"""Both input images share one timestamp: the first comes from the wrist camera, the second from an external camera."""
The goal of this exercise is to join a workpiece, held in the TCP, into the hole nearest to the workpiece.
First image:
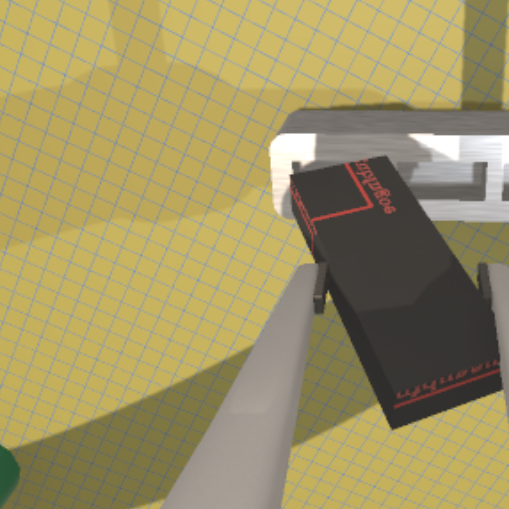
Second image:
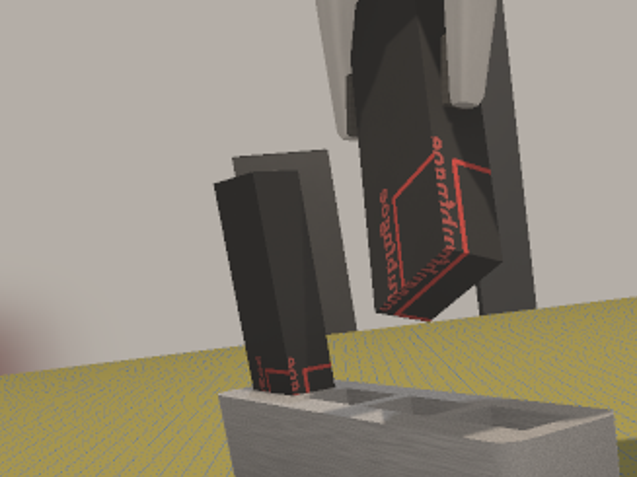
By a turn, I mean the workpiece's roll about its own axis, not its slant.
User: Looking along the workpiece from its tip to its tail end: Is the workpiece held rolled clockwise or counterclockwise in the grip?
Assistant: counterclockwise
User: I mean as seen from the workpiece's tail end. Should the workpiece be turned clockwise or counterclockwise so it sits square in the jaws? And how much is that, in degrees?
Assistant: 4 deg counterclockwise
